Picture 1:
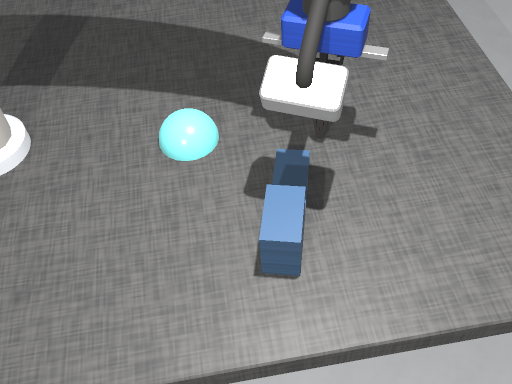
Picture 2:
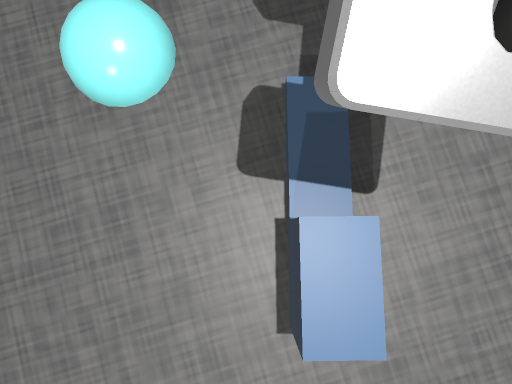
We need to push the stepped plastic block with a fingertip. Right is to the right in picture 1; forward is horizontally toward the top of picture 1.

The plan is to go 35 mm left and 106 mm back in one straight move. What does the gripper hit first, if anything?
The stepped plastic block
